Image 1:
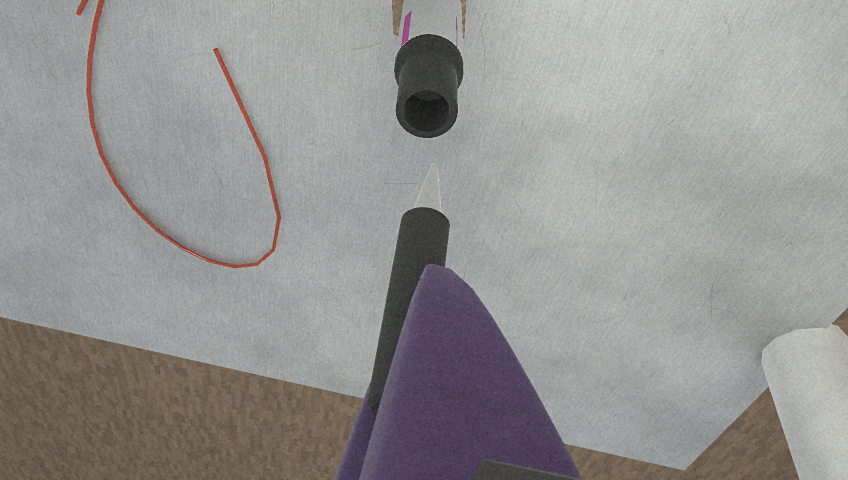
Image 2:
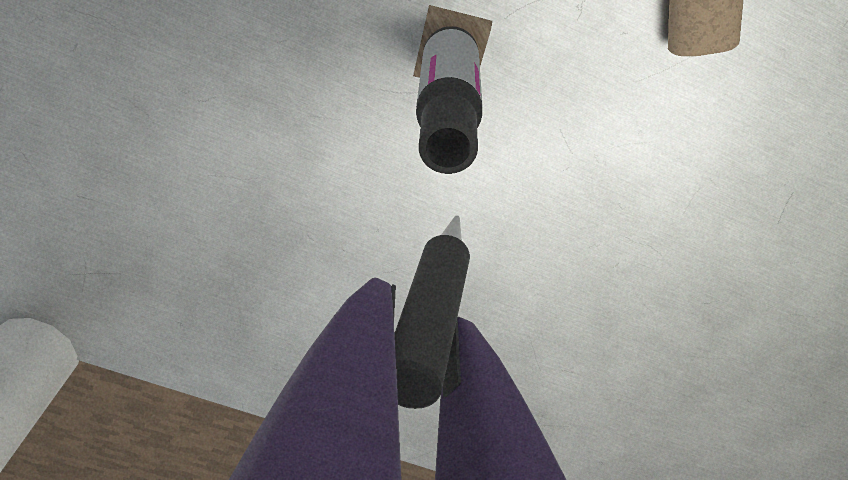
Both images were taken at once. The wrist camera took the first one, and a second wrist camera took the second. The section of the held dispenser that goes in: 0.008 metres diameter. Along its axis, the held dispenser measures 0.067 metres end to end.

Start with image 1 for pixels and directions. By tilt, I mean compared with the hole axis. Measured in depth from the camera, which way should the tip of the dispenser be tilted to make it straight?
Away from the camera
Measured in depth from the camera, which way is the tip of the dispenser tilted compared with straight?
Toward the camera
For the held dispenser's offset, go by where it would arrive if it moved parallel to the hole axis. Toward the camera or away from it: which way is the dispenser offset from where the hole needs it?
Toward
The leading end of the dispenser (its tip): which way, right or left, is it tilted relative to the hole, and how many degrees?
Right, 5°
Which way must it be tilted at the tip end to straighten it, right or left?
left
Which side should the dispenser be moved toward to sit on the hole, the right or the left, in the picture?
left
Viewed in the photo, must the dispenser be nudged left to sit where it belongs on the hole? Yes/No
Yes
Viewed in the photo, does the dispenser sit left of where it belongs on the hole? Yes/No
No
